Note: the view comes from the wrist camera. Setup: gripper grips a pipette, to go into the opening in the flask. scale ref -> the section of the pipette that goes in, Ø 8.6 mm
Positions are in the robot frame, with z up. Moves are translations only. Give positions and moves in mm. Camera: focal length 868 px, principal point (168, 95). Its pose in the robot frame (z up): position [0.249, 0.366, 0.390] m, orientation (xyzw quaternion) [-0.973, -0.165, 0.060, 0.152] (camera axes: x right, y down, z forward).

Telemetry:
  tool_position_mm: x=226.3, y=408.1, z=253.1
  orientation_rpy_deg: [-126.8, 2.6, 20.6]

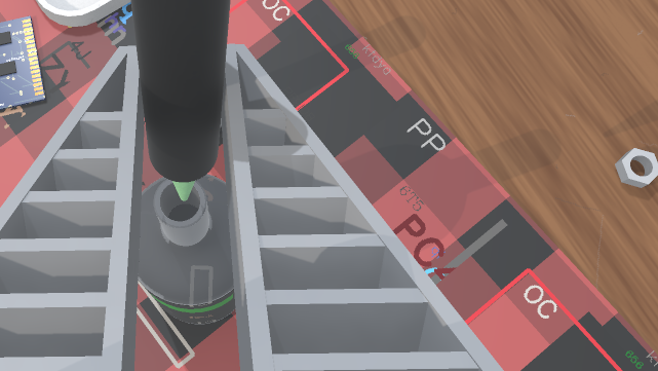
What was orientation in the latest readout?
[-126.8, 2.6, 20.6]
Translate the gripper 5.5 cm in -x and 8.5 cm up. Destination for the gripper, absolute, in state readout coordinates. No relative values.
x=171.3, y=408.1, z=338.1
